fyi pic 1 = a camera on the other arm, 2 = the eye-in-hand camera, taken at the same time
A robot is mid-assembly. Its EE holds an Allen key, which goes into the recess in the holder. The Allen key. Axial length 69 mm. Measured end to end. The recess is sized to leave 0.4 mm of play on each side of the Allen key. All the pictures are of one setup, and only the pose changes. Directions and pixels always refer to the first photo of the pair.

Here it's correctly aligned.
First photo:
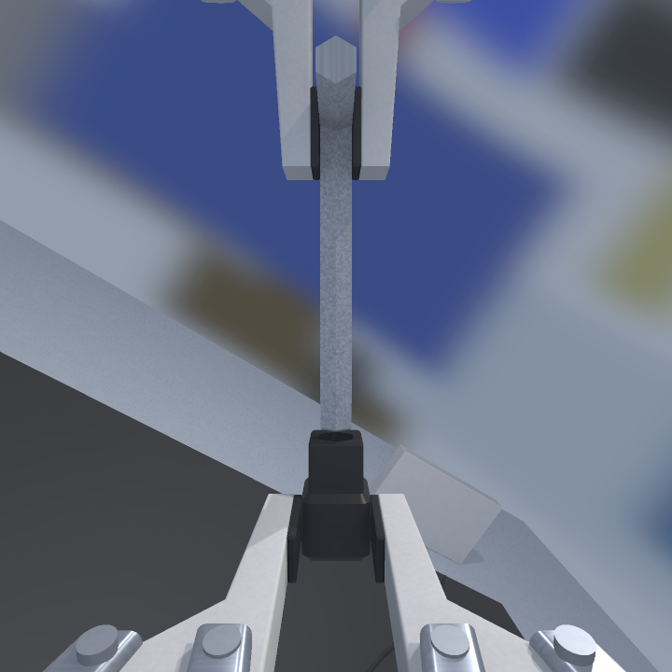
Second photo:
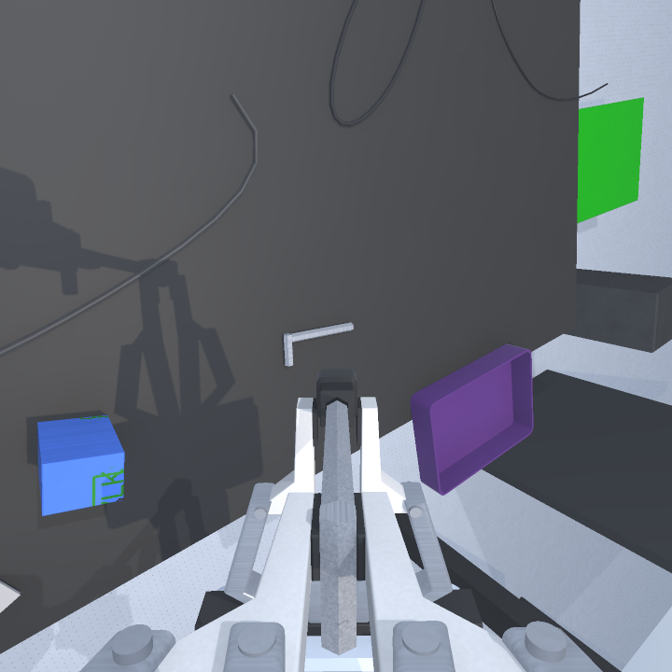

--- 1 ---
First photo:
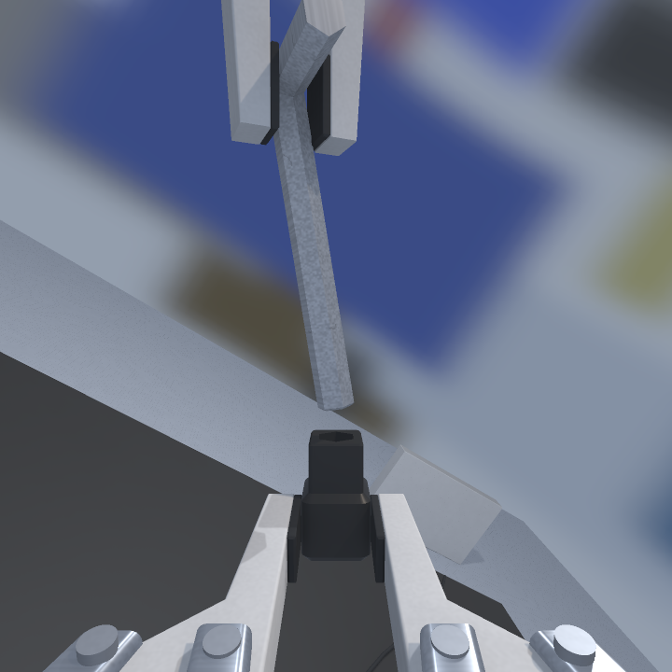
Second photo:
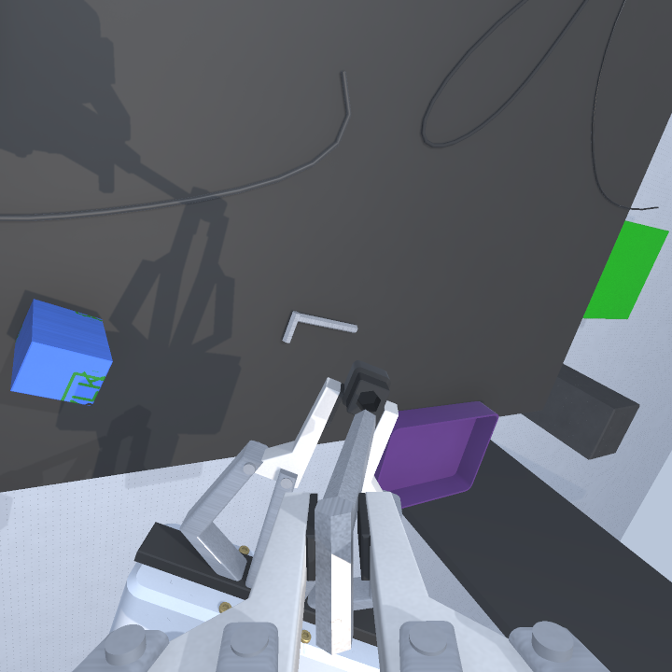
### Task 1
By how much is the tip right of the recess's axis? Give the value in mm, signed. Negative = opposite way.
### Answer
0.1
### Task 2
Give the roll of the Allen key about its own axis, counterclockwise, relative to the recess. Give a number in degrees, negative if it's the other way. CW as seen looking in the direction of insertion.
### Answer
23

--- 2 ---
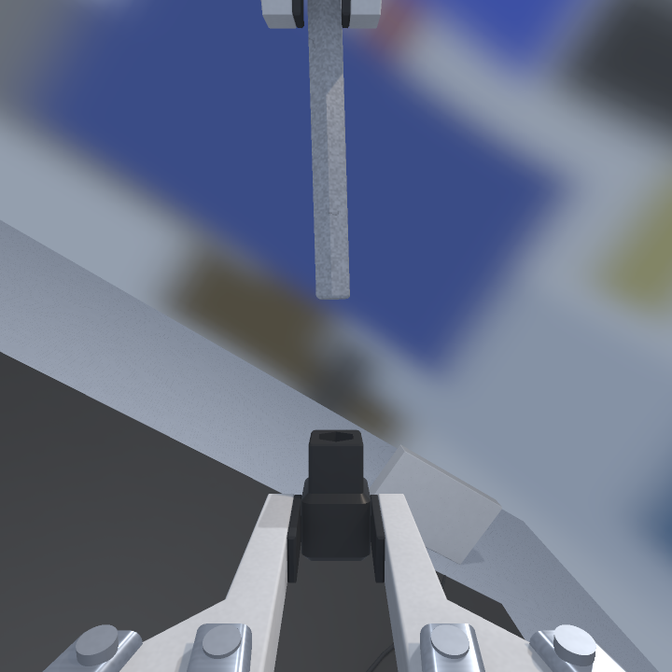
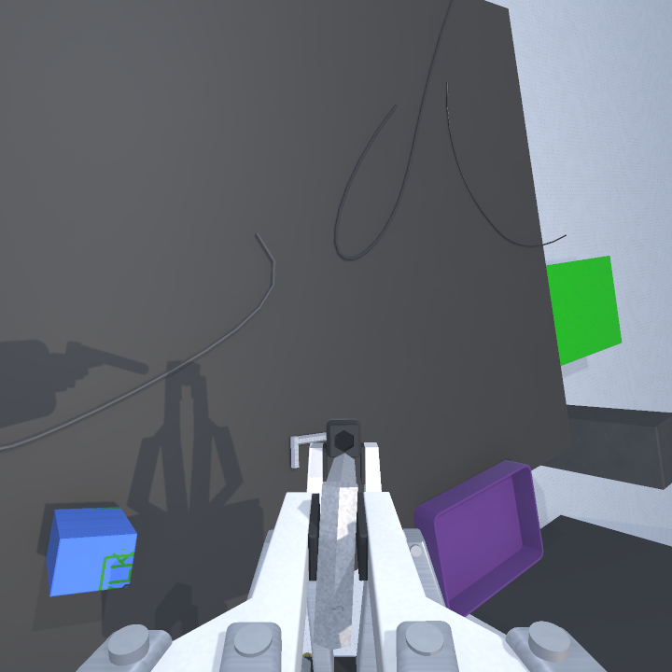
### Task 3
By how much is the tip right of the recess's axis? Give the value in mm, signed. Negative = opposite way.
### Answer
-0.5
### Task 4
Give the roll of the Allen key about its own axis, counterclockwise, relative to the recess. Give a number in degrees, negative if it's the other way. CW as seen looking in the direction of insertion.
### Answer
-4
